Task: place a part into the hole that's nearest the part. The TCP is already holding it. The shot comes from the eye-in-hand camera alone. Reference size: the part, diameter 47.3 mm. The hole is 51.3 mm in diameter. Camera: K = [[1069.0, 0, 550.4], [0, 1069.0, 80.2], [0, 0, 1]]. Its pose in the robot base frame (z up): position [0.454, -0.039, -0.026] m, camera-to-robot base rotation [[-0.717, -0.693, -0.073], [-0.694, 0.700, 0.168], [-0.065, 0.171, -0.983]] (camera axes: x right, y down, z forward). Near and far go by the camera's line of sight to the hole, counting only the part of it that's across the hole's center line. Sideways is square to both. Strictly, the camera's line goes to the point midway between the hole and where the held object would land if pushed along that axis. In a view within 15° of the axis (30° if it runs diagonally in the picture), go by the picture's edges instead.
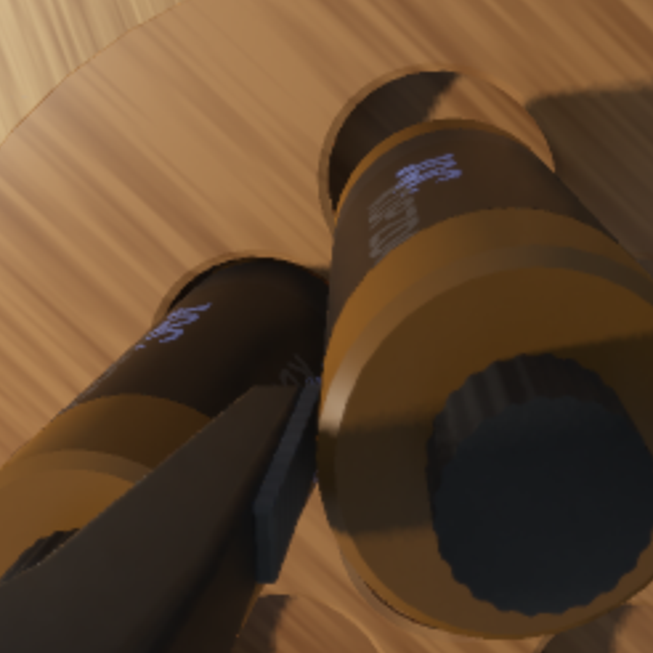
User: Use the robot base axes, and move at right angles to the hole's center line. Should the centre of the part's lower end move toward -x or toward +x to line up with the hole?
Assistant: +x

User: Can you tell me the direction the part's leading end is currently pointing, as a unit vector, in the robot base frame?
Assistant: [0.13, 0.21, -0.97]

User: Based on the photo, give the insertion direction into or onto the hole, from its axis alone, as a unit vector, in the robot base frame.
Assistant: [0.00, 0.00, -1.00]

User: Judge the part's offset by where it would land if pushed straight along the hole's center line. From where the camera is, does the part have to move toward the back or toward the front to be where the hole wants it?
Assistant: front

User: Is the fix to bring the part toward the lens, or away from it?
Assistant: Toward the lens, 1.7 mm.

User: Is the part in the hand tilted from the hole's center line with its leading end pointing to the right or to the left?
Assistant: Left

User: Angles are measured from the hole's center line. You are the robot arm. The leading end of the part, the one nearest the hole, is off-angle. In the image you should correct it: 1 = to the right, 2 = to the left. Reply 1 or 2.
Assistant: 1

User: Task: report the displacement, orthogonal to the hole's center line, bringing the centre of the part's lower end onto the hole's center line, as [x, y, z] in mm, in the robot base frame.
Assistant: [6.8, 0.1, 0.0]

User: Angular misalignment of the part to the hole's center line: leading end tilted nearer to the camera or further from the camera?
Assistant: Further

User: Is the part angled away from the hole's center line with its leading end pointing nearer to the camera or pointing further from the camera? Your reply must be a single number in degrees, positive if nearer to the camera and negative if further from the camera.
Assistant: -10
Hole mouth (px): [440, 185]
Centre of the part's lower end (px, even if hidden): [450, 230]
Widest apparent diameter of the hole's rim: 231 px
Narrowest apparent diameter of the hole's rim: 220 px
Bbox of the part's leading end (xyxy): [344, 126, 553, 331]
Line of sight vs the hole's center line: 18 degrees
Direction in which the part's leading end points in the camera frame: [-0.18, -0.11, 0.98]
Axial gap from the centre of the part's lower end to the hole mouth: 17.0 mm
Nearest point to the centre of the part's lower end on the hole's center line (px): [426, 207]
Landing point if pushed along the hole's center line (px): [462, 206]
